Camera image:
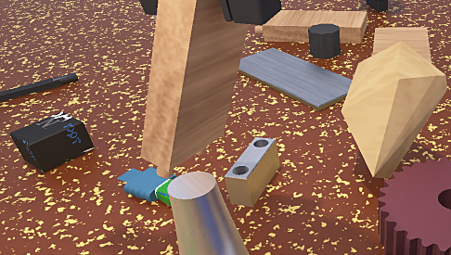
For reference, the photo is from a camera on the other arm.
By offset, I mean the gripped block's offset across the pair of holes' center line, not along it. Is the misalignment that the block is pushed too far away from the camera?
No
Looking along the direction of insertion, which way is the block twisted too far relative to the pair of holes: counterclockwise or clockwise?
clockwise
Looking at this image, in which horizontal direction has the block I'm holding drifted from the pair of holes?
To the left.
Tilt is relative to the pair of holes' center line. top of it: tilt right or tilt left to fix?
left
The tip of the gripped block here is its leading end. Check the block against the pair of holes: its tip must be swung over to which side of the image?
Right
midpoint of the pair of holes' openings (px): (251, 156)
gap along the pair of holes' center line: 9 mm
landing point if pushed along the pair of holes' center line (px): (188, 182)
